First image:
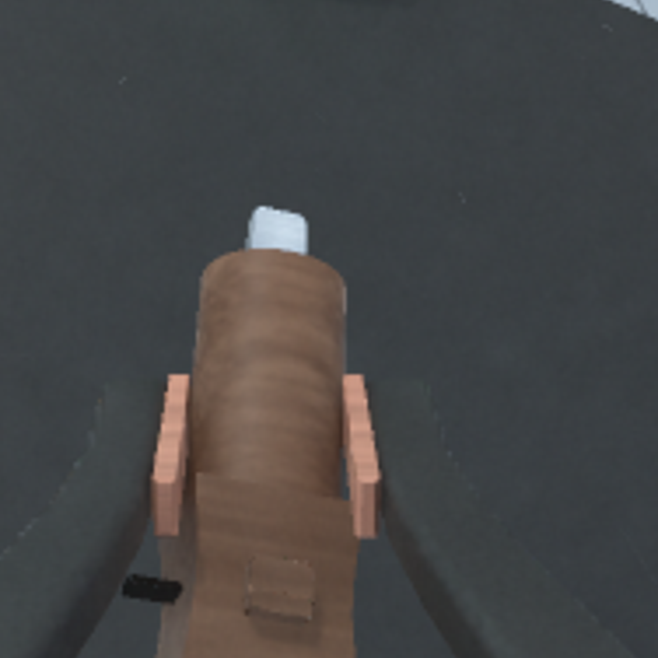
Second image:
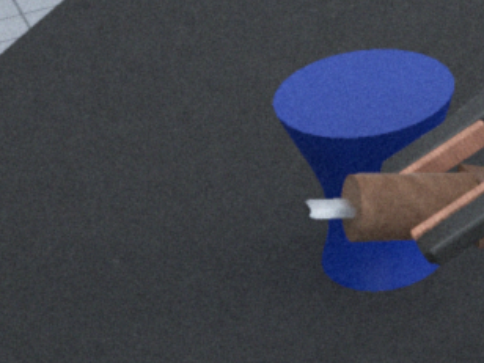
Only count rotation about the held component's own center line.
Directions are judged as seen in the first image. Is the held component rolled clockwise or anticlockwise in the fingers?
Clockwise
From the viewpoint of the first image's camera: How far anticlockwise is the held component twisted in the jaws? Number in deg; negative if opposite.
-18
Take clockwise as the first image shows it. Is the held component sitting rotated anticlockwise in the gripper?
No
